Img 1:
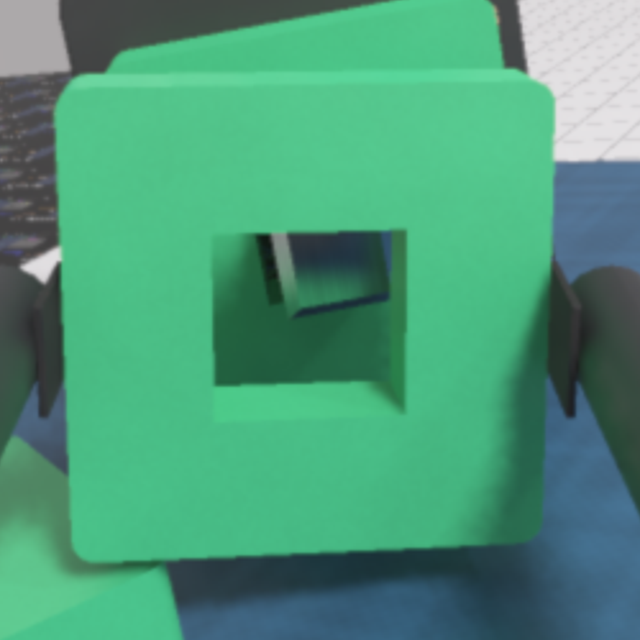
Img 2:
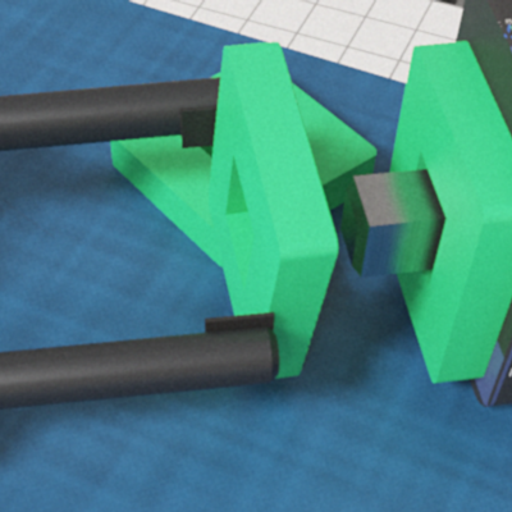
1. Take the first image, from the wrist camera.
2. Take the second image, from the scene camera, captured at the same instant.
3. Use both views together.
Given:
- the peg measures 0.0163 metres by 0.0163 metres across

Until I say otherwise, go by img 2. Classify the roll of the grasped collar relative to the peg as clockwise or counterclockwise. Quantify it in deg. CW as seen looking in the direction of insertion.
Clockwise, 10.3°
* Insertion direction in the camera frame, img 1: [-0.04, -0.24, 0.97]
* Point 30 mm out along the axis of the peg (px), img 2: [221, 241]

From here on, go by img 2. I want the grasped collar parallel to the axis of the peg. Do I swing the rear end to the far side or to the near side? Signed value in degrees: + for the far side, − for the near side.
4.0
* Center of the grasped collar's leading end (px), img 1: [301, 297]
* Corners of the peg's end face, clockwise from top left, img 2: [346, 189], [357, 227], [351, 266], [340, 228]
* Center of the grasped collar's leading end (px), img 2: [289, 218]
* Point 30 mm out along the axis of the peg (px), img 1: [353, 335]

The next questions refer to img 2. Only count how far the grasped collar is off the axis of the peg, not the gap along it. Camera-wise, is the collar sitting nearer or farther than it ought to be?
farther

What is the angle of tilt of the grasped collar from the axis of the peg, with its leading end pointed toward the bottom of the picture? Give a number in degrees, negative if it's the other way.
-1.0
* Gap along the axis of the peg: 13 mm
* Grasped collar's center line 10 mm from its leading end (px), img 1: [308, 321]
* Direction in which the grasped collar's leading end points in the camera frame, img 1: [-0.09, -0.19, 0.98]
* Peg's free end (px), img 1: [337, 256]
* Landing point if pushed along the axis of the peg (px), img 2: [343, 212]
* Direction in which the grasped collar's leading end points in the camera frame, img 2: [0.98, -0.15, 0.15]
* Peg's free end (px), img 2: [348, 228]
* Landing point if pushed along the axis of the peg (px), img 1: [297, 265]
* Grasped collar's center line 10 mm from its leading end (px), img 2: [247, 223]
